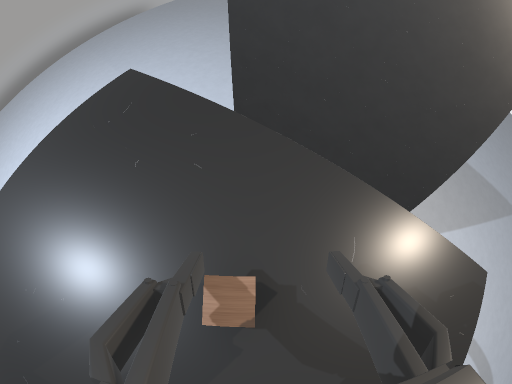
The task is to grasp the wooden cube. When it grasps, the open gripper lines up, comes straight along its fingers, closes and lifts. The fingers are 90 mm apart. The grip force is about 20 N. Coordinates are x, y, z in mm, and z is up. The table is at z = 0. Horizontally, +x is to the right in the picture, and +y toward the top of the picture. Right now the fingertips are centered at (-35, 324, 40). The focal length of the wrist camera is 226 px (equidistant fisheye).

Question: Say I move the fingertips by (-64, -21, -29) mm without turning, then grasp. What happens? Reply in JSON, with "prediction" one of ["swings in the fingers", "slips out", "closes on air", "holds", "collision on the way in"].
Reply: {"prediction": "collision on the way in"}

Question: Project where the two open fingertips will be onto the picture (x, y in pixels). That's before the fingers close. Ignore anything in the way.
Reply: (139, 286) and (240, 295)

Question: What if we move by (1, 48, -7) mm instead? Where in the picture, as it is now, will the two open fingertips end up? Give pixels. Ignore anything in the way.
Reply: (211, 206) and (319, 207)

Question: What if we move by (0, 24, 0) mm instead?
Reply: (206, 230) and (324, 231)

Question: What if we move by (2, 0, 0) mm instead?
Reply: (205, 262) and (329, 261)
